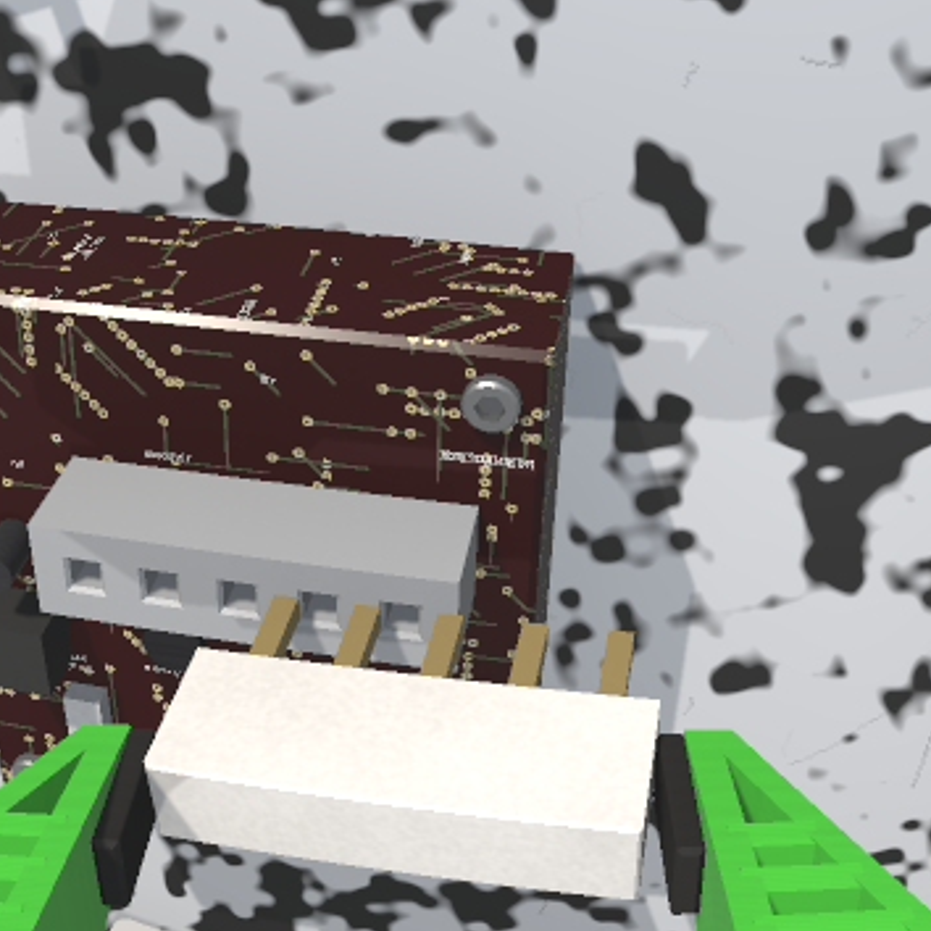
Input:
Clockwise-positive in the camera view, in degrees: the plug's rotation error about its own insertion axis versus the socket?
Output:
-3°
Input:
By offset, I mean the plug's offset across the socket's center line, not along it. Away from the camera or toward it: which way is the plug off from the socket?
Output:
toward
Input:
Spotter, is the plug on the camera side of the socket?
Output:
Yes
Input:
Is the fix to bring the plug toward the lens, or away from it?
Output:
Away from the lens, 7 mm.
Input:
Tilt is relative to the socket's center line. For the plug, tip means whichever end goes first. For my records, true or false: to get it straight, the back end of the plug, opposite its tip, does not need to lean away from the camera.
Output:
True
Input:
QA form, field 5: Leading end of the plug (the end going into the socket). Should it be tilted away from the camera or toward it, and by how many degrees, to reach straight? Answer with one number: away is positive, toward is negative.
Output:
3°
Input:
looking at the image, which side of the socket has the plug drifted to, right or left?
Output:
right
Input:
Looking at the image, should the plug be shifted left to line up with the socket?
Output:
Yes
